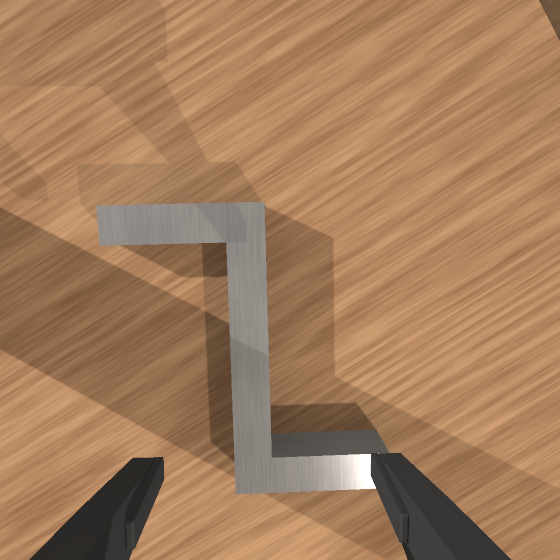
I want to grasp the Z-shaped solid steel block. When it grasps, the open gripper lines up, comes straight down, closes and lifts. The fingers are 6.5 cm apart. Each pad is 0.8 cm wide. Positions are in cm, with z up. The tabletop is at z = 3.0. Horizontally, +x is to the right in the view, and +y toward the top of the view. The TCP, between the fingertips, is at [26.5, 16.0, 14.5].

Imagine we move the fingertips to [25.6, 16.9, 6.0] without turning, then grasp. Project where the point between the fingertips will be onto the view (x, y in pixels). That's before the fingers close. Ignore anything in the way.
[248, 360]

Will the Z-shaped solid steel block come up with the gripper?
No.

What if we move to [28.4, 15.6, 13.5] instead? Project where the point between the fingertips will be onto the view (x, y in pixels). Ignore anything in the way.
[322, 460]

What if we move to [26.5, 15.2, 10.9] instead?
[267, 438]
